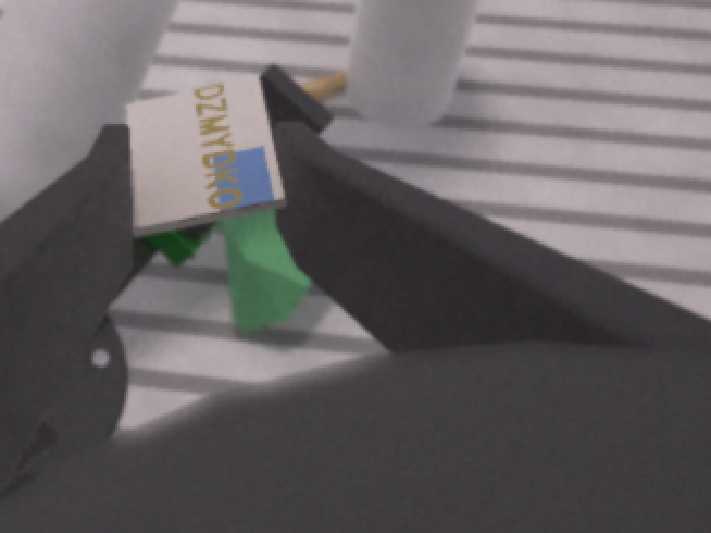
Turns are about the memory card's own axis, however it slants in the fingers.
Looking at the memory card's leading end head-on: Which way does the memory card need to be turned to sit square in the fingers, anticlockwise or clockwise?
Anticlockwise
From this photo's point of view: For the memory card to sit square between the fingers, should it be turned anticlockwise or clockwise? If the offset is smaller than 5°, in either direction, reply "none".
Clockwise
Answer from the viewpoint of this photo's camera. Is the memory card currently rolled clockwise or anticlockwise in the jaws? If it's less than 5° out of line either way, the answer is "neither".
Anticlockwise
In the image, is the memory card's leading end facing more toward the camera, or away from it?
Away
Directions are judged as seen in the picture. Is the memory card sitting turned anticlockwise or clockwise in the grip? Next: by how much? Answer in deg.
Anticlockwise, 14°
